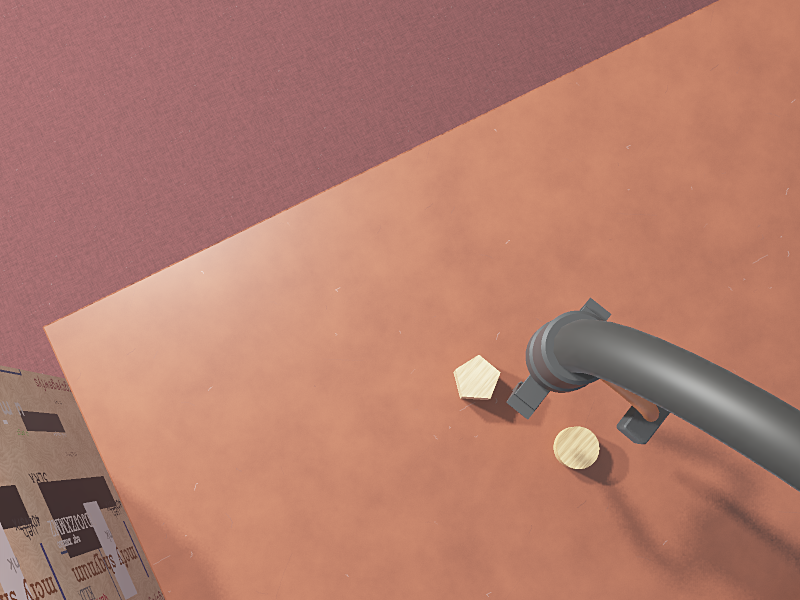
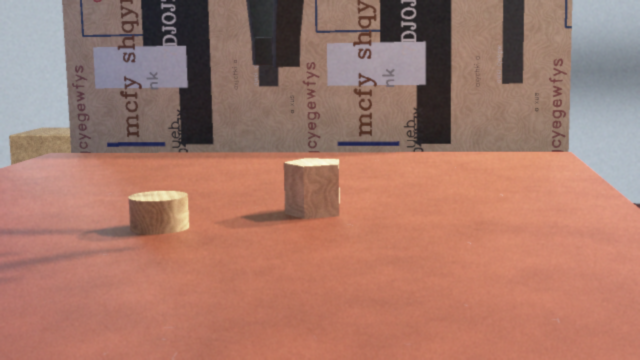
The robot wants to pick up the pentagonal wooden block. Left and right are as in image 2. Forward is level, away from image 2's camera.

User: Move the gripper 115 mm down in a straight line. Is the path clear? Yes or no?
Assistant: Yes
